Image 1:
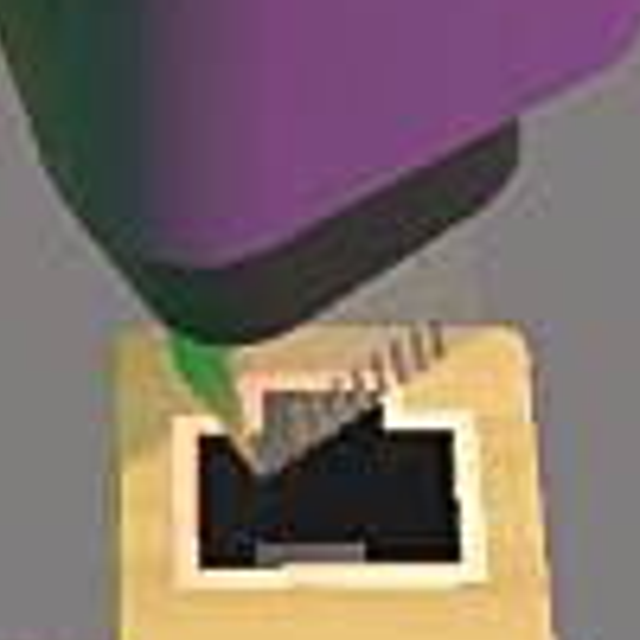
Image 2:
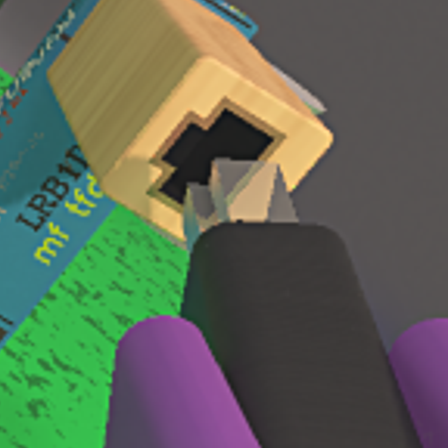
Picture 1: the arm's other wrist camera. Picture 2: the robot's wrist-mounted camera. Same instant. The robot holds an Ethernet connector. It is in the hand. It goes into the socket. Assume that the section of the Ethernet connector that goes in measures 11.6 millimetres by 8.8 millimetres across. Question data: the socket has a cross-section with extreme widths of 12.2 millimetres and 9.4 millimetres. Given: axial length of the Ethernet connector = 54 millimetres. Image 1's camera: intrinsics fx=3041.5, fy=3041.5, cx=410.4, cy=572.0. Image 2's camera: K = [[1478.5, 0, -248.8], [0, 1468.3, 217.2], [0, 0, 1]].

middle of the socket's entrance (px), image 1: (327, 498)
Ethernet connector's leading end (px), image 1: (332, 357)
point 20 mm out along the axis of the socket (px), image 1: (351, 257)
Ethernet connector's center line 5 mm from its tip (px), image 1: (317, 294)
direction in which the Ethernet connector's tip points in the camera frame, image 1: [0.10, 0.46, 0.88]
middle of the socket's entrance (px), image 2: (215, 164)
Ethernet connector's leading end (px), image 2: (236, 204)
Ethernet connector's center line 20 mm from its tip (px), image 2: (268, 316)
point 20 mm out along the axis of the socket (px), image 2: (266, 240)
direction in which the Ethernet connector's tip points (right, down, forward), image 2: [0.12, -0.55, 0.83]
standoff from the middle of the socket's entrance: 11.3 mm
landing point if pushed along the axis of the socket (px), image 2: (209, 164)
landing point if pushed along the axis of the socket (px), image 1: (320, 486)
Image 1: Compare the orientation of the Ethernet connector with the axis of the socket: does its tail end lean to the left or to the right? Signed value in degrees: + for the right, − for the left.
-10
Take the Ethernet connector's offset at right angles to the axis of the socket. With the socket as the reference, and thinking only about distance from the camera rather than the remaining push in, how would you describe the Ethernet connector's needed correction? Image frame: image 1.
Closer to the camera
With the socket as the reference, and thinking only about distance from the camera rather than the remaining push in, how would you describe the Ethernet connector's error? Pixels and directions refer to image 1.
Further from the camera than the target
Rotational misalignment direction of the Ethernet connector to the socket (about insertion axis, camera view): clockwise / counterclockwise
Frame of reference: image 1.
counterclockwise
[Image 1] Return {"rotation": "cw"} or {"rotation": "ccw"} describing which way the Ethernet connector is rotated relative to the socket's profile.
{"rotation": "ccw"}
